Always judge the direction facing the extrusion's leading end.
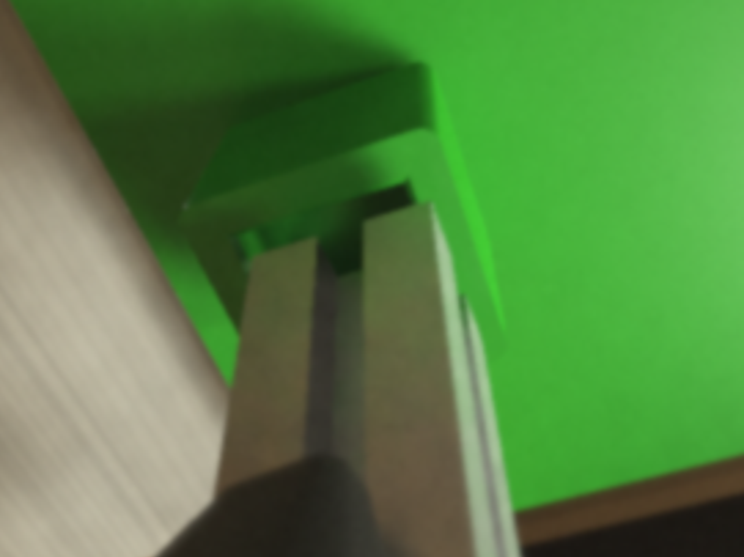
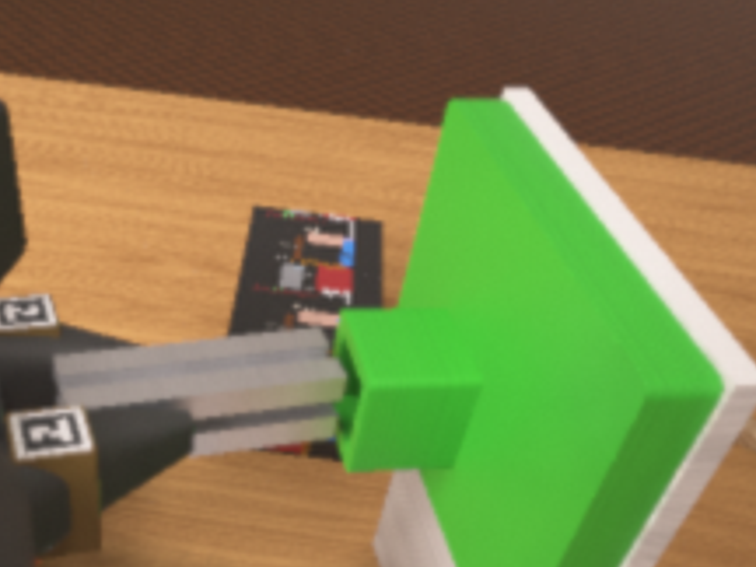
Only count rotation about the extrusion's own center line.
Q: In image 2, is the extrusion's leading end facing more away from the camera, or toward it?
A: away

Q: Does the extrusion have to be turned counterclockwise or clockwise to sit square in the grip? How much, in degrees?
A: clockwise, 7°
